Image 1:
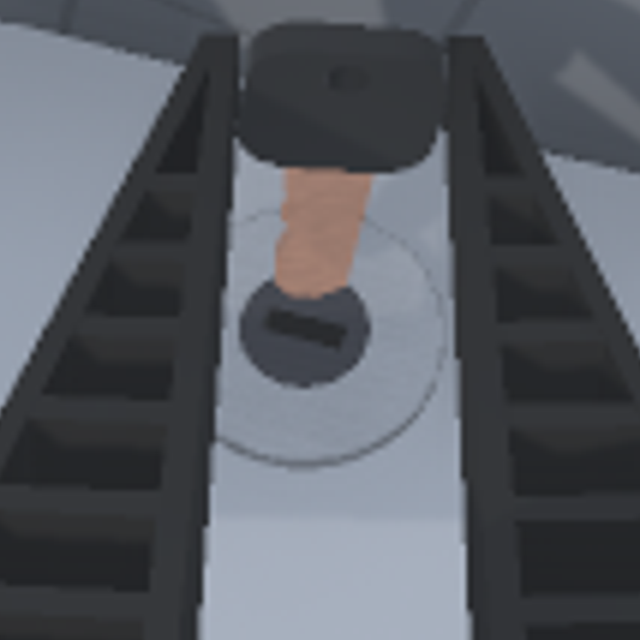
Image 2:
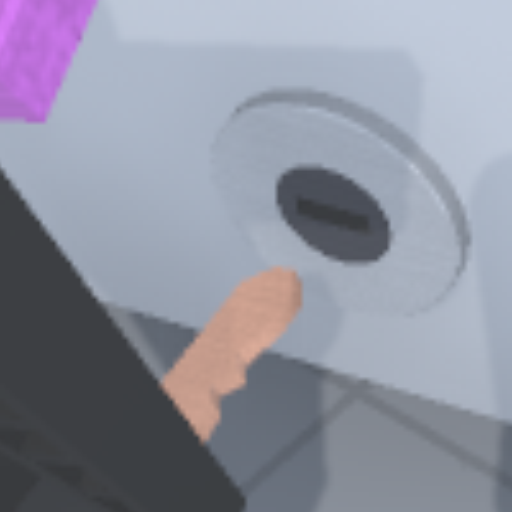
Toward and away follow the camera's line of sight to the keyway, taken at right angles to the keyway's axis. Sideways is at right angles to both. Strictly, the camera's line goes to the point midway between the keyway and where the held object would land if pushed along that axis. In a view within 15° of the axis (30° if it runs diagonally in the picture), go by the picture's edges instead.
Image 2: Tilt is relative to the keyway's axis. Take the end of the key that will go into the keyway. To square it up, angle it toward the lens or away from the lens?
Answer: Away from the lens
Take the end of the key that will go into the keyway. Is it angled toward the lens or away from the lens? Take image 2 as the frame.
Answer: Toward the lens
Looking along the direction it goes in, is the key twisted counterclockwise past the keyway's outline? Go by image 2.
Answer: Yes.
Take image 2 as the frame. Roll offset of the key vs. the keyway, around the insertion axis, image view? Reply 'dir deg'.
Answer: ccw 15.2
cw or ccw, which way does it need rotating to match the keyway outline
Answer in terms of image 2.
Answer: cw
